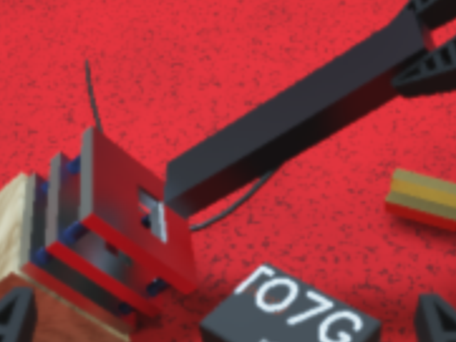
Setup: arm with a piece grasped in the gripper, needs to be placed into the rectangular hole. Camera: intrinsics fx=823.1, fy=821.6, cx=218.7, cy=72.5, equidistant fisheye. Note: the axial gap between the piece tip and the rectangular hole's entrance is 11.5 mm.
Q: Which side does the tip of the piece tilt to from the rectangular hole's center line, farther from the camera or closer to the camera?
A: Farther

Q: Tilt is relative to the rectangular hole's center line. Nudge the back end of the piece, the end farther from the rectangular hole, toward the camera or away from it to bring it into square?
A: Away from it

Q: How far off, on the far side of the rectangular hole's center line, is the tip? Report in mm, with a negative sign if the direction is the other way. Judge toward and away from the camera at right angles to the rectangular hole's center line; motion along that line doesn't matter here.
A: +0.3

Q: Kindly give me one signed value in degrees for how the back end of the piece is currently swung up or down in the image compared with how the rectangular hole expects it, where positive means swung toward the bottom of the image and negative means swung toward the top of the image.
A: +5°

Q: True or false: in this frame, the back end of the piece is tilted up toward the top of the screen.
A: False

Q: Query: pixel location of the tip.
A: (175, 191)

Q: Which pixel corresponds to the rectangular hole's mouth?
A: (151, 212)

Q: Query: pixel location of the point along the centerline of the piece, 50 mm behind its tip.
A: (297, 117)

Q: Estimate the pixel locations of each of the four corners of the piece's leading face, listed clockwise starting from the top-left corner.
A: (165, 162), (186, 179), (185, 220), (163, 203)

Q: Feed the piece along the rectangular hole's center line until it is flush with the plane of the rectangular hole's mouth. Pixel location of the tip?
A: (150, 210)
